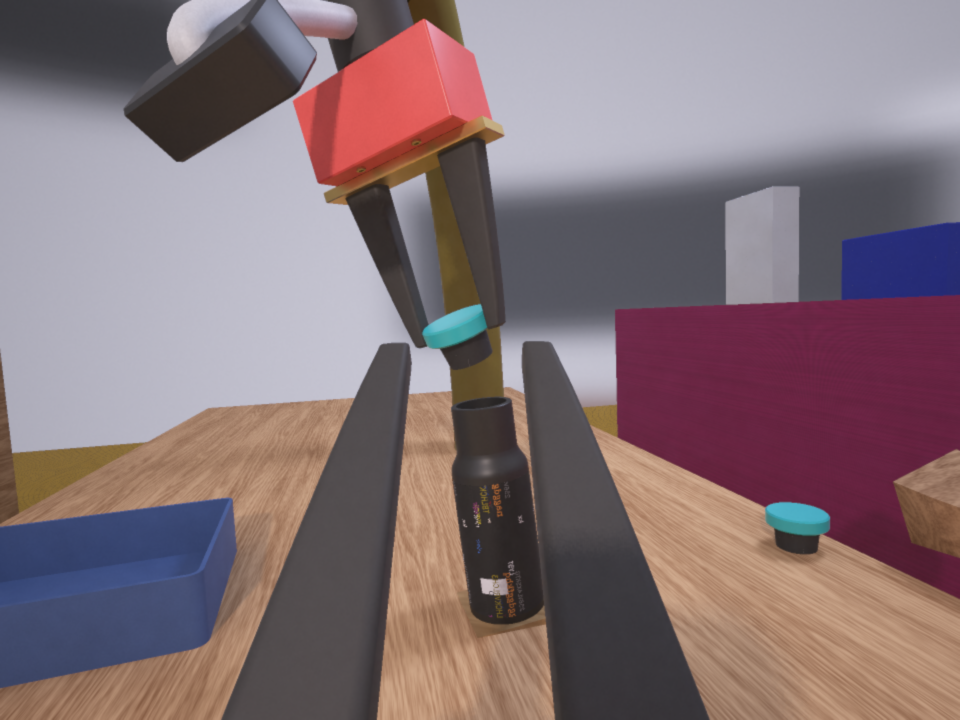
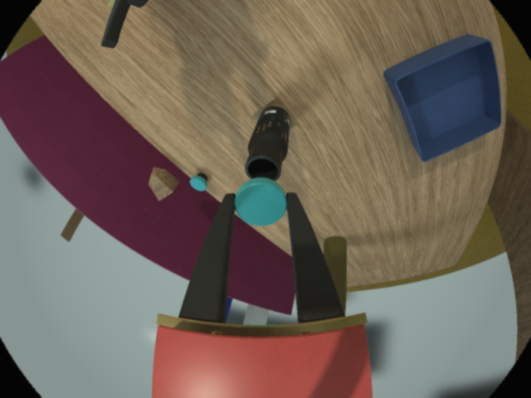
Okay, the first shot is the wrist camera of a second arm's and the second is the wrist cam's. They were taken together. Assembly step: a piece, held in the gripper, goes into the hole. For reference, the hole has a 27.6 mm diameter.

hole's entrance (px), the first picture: [481, 403]
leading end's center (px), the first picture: [471, 359]
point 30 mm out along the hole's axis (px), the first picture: [473, 348]
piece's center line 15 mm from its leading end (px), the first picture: [460, 334]
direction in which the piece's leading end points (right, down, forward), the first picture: [0.37, 0.89, 0.28]
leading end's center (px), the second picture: [261, 189]
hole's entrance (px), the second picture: [262, 171]
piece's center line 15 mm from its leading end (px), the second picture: [260, 199]
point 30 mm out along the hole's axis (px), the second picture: [257, 194]
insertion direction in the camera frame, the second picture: [0.13, -0.74, 0.66]
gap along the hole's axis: 24 mm
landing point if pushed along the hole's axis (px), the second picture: [265, 170]
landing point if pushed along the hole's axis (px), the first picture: [477, 403]
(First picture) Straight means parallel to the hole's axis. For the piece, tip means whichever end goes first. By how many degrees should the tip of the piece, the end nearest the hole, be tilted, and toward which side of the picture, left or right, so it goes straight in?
15° to the left
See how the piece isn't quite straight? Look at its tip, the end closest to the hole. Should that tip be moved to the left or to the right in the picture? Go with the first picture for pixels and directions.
Left
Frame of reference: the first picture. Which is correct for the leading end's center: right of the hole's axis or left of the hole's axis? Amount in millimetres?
2 mm left
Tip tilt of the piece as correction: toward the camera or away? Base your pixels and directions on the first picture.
As correction, the tip should be tilted 10° toward the camera.
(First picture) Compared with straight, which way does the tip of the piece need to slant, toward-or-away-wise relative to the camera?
Toward the camera
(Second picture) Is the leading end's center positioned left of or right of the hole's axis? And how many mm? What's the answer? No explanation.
2 mm right
